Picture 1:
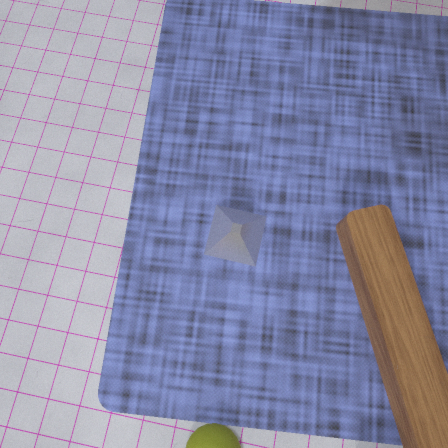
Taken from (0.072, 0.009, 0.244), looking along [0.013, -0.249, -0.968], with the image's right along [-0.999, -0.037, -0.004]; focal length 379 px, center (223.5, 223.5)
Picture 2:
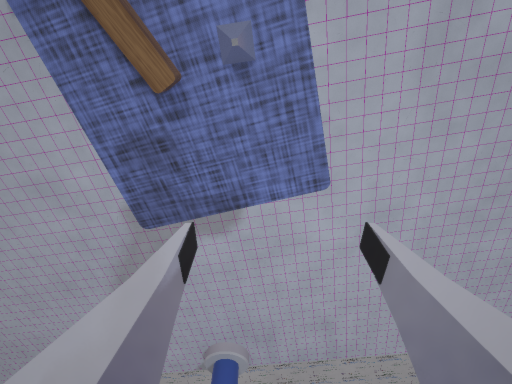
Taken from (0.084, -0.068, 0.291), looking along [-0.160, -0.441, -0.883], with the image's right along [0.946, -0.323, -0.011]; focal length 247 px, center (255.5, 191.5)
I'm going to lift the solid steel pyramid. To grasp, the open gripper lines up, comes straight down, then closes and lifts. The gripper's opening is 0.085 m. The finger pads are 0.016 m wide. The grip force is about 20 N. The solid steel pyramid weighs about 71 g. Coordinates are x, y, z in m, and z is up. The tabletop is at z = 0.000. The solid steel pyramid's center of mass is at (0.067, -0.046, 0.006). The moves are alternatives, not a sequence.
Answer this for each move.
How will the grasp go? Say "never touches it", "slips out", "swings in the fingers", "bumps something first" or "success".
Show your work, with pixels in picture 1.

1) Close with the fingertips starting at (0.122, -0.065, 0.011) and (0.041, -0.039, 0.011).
Open fingertips: (152, 199) and (277, 244)
Their height above the table: 0.011 m
Way in: clear.
The fingers overlap it by 0.008 m from their tips.
They meet a corner or a slope.
That's too steep for friction to hold.
Answer: slips out

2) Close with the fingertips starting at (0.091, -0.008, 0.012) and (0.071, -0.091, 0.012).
Open fingertips: (195, 291) and (232, 165)
Their height above the table: 0.012 m
Way in: clear.
The fingers overlap it by 0.003 m from their tips.
They meet a corner or a slope.
That's too steep for friction to hold.
Answer: slips out
